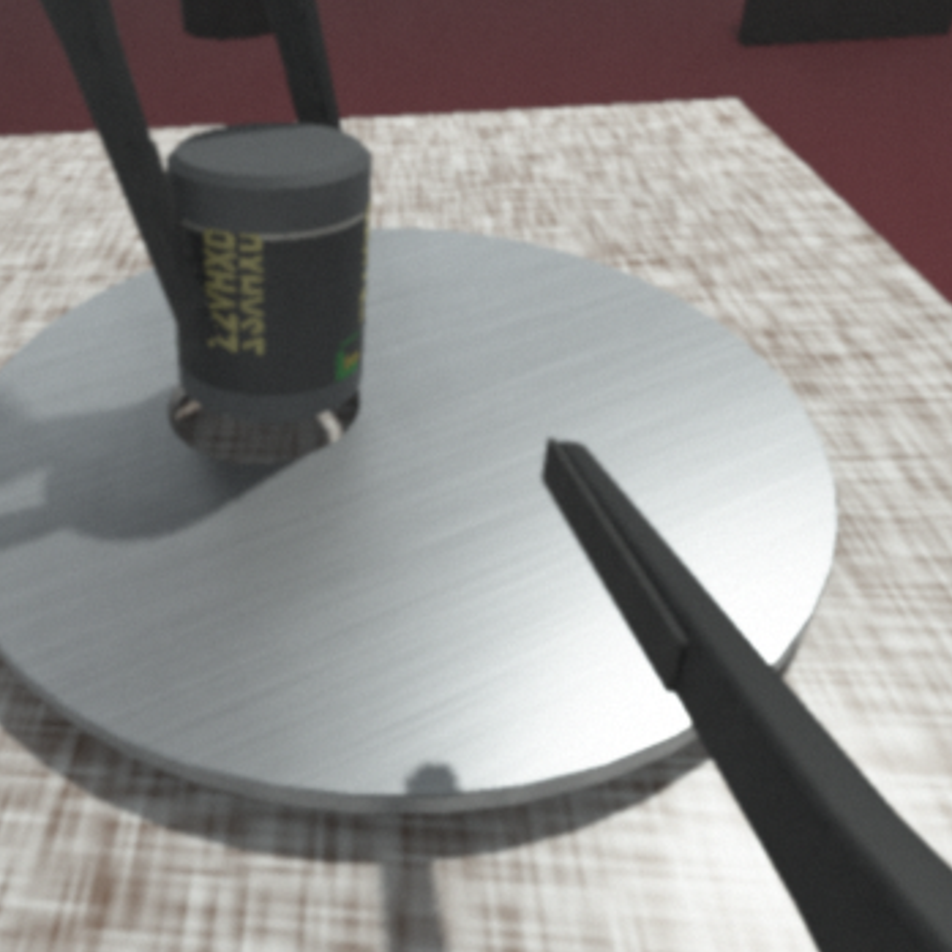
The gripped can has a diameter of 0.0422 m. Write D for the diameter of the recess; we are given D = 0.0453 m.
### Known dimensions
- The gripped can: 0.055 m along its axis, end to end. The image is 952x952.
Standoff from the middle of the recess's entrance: 0.0055 m
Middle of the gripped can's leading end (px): (269, 379)
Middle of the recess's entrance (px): (263, 401)
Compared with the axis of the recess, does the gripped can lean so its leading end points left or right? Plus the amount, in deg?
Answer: 4° left
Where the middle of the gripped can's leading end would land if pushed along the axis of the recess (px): (271, 398)
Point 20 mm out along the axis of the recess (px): (256, 328)
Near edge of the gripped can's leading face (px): (274, 423)
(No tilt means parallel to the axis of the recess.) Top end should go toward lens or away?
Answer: toward
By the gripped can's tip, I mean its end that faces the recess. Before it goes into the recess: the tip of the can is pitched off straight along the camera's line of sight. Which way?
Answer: Toward the lens
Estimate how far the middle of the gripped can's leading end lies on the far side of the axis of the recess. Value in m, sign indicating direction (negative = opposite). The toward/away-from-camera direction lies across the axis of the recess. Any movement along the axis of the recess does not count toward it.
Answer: 0.0009
